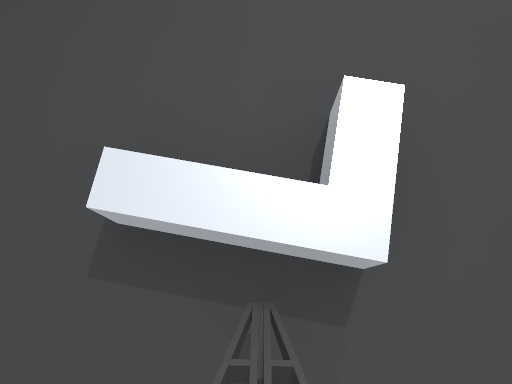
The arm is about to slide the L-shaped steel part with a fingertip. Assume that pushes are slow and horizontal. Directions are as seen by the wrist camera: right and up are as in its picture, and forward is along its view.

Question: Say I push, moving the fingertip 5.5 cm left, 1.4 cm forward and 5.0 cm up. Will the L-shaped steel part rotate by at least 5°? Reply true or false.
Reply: true
